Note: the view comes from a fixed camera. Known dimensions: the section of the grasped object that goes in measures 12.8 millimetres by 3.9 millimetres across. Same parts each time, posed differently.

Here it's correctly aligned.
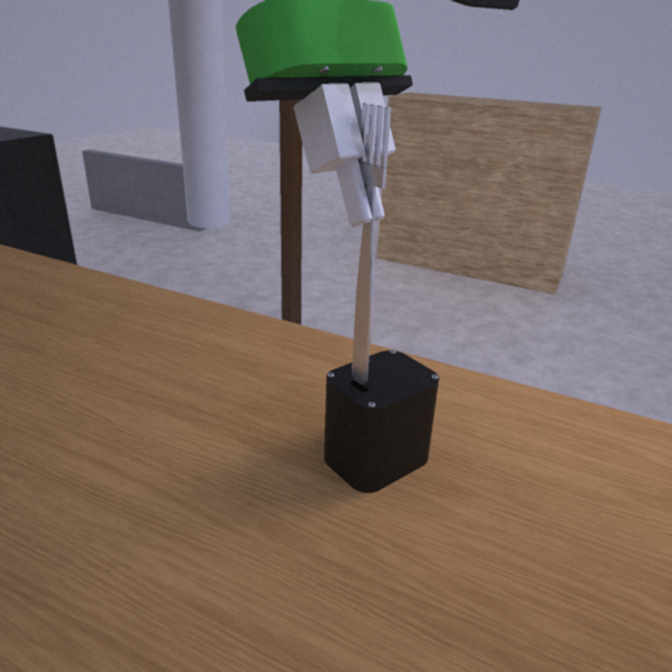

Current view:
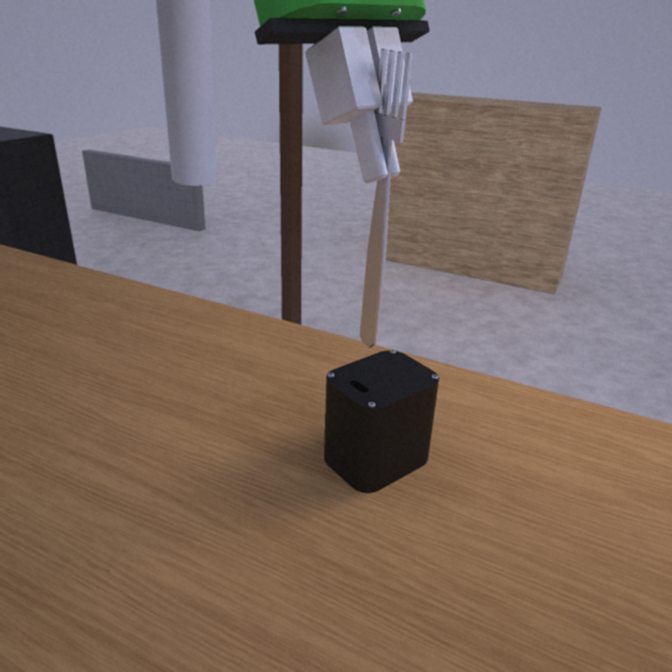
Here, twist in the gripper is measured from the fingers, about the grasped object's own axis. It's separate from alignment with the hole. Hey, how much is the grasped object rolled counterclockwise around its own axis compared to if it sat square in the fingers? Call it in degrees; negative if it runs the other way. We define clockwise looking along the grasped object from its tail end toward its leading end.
0

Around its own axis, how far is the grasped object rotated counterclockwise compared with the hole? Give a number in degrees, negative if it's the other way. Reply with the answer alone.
2

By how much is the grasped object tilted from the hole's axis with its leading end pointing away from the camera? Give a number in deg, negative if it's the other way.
4

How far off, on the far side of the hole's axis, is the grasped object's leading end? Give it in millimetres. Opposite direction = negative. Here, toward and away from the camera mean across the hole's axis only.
3.2

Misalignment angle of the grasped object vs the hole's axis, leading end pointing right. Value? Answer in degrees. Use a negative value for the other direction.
-2

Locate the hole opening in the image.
(358, 386)

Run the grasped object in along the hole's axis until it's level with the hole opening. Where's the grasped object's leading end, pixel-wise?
(364, 383)

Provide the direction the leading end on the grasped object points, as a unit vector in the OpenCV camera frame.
[-0.05, 0.86, 0.52]

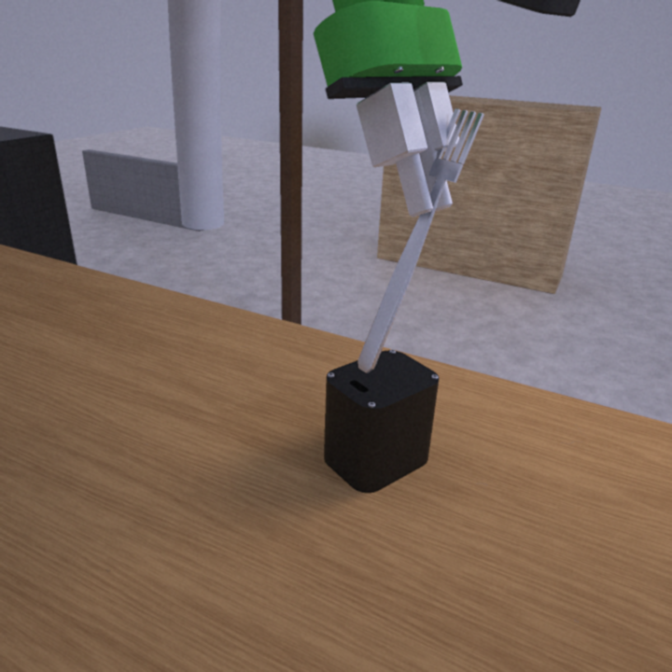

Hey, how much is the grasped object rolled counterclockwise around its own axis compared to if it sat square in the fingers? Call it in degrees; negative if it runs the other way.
-3

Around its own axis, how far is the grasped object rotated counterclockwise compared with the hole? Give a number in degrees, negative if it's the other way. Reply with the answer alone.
3

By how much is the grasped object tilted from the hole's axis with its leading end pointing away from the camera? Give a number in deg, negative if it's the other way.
-17

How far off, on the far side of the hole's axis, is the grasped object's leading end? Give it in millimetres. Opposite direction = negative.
-0.7

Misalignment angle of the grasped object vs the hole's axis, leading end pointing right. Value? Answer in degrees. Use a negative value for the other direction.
-18

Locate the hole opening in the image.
(358, 386)

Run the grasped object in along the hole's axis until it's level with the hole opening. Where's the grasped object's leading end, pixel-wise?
(362, 387)

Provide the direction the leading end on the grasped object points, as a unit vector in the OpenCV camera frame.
[-0.36, 0.91, 0.19]

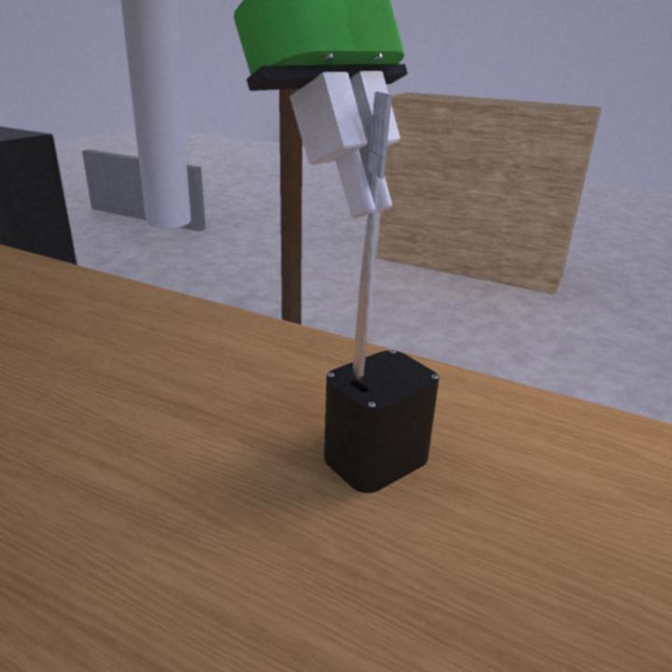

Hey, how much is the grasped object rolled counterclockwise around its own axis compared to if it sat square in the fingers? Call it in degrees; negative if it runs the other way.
-28

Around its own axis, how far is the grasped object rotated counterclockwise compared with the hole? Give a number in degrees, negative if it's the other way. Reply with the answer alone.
-22

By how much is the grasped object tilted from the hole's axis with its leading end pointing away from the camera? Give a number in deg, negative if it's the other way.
-1

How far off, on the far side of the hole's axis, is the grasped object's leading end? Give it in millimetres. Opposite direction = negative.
-3.2

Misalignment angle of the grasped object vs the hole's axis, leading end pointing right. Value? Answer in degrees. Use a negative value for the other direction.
-1

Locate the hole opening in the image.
(358, 386)

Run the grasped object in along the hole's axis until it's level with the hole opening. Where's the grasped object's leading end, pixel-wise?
(356, 389)

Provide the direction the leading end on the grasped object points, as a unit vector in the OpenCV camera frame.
[-0.06, 0.89, 0.44]

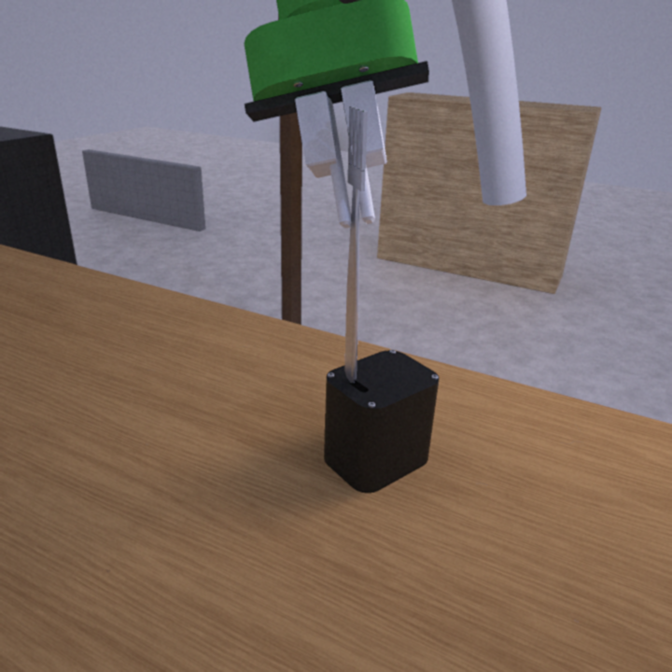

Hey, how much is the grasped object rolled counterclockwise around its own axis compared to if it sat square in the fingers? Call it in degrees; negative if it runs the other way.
24

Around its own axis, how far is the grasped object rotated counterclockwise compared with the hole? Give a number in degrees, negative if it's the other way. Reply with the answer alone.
-17

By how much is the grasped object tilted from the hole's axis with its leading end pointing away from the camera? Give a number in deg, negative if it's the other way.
1

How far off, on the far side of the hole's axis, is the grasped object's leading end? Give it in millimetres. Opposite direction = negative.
5.0

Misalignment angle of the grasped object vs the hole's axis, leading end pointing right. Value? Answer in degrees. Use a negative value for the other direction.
1

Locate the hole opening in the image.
(358, 386)

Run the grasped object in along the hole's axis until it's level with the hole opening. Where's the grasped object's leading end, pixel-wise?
(350, 381)

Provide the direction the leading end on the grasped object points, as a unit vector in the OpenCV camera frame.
[-0.01, 0.88, 0.47]

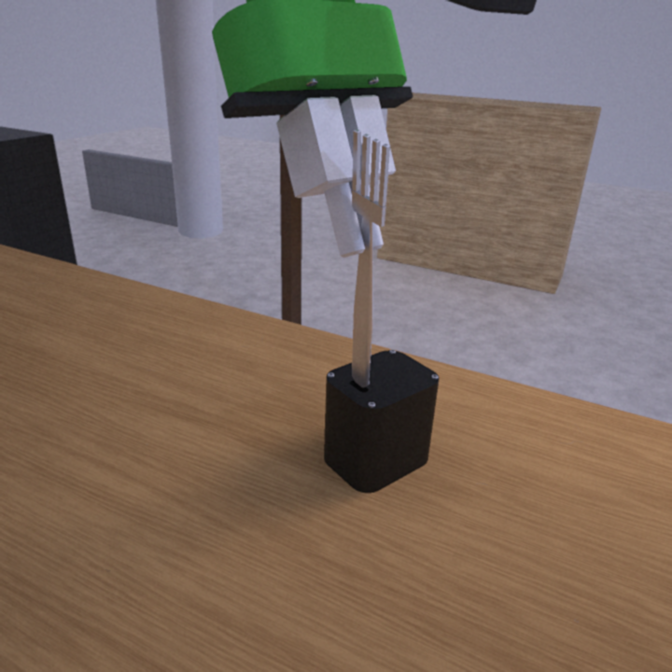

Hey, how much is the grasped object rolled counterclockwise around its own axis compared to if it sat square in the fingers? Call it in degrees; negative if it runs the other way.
7

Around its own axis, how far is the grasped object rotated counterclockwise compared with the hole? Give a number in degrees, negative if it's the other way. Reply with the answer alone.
5

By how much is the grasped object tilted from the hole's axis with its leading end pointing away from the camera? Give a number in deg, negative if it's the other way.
19

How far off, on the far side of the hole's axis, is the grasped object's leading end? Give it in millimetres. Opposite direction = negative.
-5.6

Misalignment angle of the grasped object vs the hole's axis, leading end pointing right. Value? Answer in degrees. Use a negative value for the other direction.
1

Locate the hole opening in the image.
(358, 386)

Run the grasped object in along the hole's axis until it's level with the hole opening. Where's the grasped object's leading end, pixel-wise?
(359, 391)

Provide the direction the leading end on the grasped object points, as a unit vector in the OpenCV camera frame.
[0.01, 0.69, 0.72]

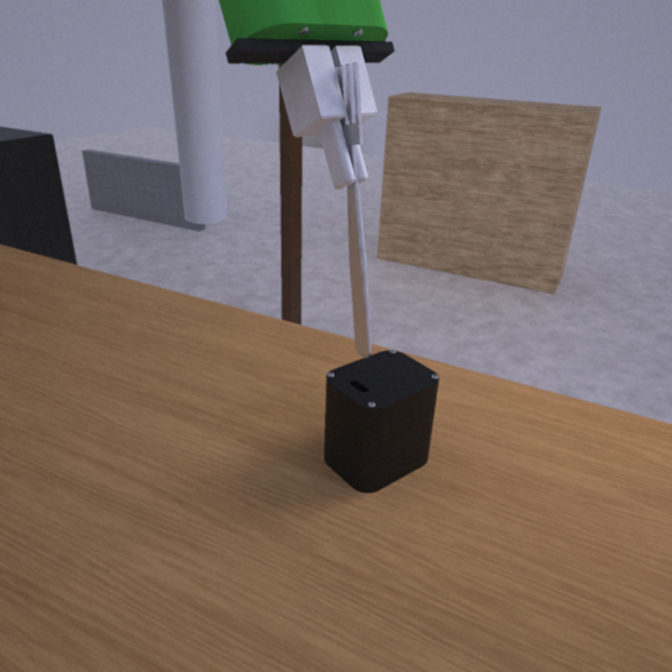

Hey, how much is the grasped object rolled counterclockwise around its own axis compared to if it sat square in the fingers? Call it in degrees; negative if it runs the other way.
0

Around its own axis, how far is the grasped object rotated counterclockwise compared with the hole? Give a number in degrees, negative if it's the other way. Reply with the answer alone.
0

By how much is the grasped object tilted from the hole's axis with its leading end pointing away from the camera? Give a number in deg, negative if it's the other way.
-8

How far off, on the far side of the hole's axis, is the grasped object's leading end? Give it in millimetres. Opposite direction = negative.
-1.3

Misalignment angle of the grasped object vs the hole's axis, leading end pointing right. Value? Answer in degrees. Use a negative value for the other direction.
7

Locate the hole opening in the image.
(358, 386)

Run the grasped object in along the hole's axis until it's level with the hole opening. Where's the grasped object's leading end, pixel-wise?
(361, 387)

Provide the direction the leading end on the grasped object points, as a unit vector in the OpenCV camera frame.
[0.08, 0.94, 0.33]

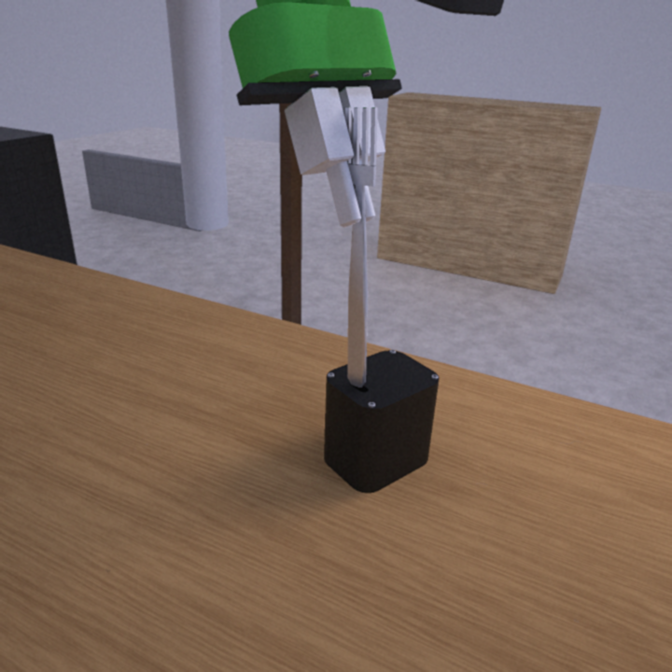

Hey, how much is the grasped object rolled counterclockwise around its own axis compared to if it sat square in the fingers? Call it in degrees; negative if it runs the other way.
14

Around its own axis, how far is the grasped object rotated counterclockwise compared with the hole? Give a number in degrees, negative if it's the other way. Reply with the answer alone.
14

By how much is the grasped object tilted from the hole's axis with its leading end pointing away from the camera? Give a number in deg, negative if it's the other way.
-5

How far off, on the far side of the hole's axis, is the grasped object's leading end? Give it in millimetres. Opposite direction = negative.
-1.3

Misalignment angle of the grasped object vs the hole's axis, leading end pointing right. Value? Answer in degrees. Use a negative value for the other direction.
2

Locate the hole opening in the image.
(358, 386)

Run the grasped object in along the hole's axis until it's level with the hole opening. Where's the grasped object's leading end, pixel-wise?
(356, 387)

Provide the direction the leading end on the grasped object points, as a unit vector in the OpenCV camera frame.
[0.00, 0.93, 0.38]
